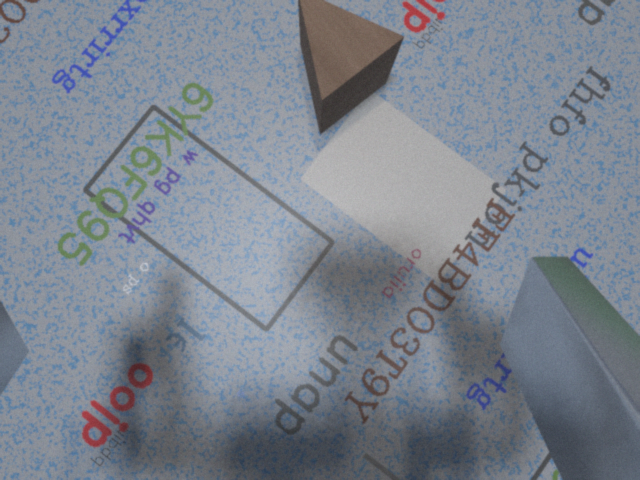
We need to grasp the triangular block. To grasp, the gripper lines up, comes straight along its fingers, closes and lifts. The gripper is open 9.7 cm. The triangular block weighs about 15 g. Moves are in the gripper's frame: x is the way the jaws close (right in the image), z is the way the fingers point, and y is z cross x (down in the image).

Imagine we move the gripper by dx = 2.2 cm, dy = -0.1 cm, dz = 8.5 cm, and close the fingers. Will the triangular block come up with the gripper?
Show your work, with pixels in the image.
Open fingertips: (206, 132) and (487, 131)
Their height above the table: 3.3 cm
Way in: clear.
Between the pads: nothing. They close 0.3 cm short of it.
Answer: No
